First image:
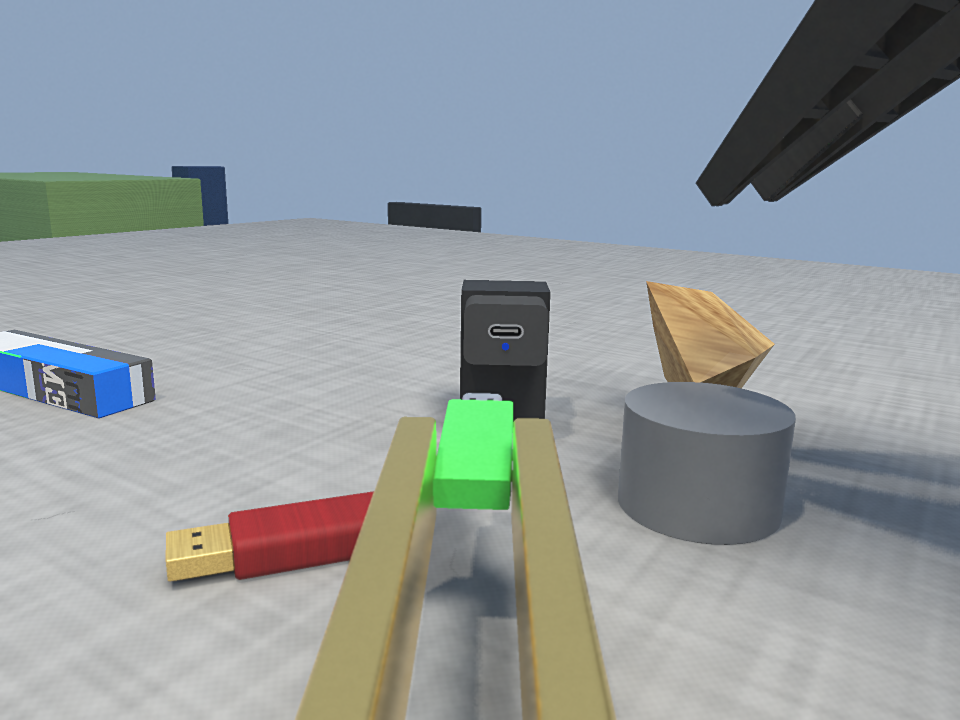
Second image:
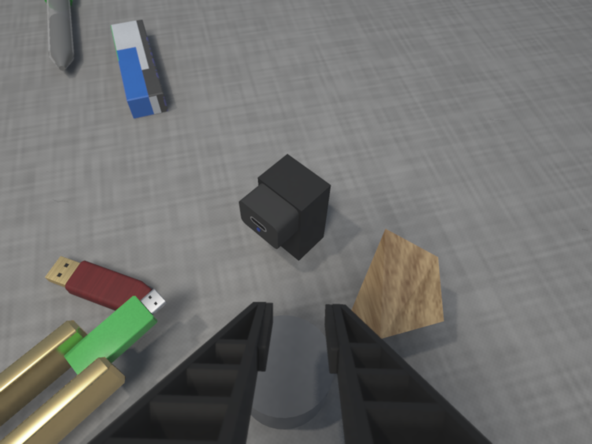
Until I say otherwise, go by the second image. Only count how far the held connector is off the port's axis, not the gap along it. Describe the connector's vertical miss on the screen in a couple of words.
Too far up
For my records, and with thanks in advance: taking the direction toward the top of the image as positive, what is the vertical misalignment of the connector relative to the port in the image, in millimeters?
+3.6 mm
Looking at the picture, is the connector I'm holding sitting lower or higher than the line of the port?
higher
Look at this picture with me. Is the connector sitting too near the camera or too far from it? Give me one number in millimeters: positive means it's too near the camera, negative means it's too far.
-5.7 mm
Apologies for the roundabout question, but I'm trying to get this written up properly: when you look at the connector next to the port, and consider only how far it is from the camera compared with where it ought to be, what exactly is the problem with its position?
It's too far from the camera
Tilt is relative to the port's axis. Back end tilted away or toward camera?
away
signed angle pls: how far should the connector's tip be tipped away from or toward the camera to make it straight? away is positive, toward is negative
+6°
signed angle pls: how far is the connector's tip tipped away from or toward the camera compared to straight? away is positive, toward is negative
-6°
